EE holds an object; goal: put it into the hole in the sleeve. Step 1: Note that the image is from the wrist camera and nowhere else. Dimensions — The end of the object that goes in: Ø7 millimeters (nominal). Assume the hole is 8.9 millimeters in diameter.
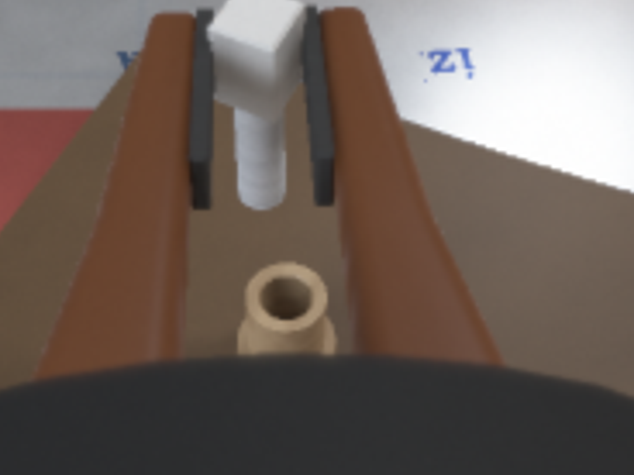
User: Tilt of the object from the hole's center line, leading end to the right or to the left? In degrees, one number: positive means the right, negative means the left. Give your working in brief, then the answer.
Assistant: Leading end at (262, 192)
30 mm back along its center line: (258, 68)
If it were straight, that would be at (258, 68)
The difference has a component of 0.2 px to the right
At about 7.54 px/mm, that's 0.2 / 7.54 = 0.0 mm
Its top leans asin(0.0 / 30) = 0° that way
So: 0
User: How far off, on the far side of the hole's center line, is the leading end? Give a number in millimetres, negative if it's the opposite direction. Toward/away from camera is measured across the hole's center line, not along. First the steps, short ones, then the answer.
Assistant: Leading end at (262, 192), hole at (286, 296)
Gap along the axis ≈ 31.6 mm
Pushed straight in, it lands at (265, 290)
Its miss has a component of 6.6 px further from the camera
Scale that way ≈ 4.93 px/mm
Offset = 6.6 / 4.93 = 1.3 mm
So: +1.3
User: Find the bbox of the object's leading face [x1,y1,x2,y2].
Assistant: [238, 173, 285, 210]
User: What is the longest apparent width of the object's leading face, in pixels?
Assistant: 46 px
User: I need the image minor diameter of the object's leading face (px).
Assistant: 37 px
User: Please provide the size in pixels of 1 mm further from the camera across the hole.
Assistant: 4.9
